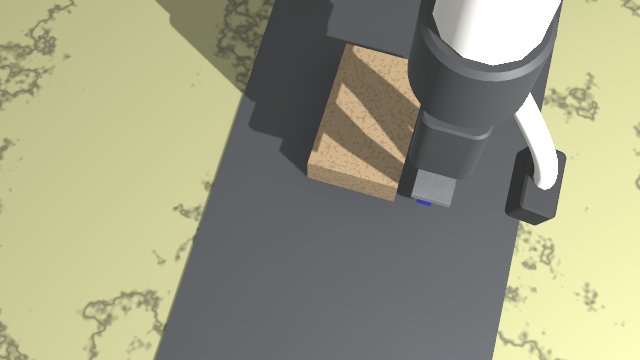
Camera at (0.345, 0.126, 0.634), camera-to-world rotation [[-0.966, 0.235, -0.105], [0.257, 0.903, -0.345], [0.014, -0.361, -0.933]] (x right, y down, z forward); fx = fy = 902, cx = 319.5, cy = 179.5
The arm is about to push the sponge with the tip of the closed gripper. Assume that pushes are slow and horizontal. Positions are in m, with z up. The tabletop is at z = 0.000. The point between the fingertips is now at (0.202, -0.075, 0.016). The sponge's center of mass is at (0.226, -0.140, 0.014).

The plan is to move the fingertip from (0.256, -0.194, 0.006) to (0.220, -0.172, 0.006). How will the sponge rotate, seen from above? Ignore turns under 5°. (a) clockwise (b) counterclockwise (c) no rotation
a
